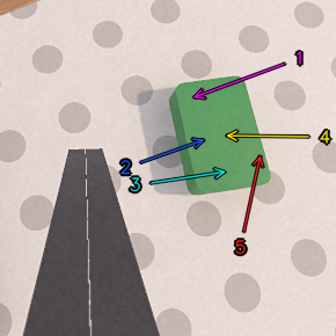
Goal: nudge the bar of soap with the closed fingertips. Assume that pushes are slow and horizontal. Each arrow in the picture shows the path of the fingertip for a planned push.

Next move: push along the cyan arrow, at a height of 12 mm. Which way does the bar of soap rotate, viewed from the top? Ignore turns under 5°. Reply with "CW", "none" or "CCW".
CCW
